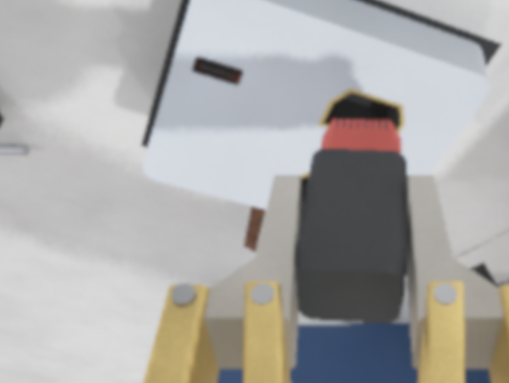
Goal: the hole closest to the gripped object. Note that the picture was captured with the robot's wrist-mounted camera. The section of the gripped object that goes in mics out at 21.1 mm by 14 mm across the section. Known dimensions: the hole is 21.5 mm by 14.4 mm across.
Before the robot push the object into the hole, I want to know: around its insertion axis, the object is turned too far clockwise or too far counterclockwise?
Too far counterclockwise
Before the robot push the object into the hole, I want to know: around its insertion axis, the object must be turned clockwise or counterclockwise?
Clockwise
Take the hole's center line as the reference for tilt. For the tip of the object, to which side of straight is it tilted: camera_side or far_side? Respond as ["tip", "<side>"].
["tip", "far_side"]
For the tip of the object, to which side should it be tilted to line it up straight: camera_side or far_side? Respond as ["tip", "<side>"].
["tip", "camera_side"]
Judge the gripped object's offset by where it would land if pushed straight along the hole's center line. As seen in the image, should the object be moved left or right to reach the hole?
Right
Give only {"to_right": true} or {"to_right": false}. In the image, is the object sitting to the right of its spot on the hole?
{"to_right": false}
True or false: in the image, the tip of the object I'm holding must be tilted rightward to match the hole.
False
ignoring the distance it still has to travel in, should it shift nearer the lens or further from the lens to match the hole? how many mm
further from the lens, 7.2 mm
